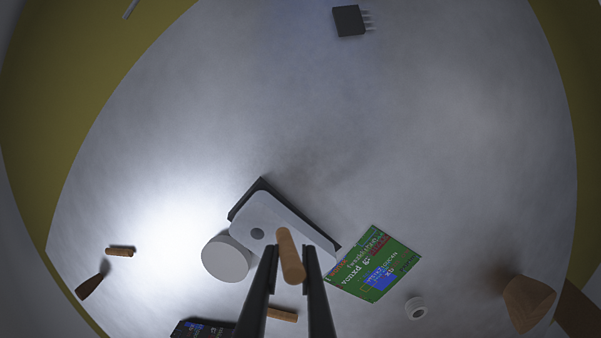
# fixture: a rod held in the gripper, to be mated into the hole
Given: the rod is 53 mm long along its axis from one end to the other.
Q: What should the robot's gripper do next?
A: Swing the rod's back end 6° to the left and 15° further from the camera, pivoting on its tip. Move the rod 15.6 mm to the left and 9.1 mm further from the camera. Then push it straight in.
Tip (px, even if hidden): (282, 233)
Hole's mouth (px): (257, 233)
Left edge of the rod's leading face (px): (276, 232)
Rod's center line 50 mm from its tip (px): (294, 273)
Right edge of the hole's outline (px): (264, 235)
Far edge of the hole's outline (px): (256, 239)
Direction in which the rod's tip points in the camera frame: [-0.16, -0.06, 0.99]
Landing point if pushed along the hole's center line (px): (283, 227)
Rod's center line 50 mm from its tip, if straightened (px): (275, 295)
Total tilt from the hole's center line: 16°
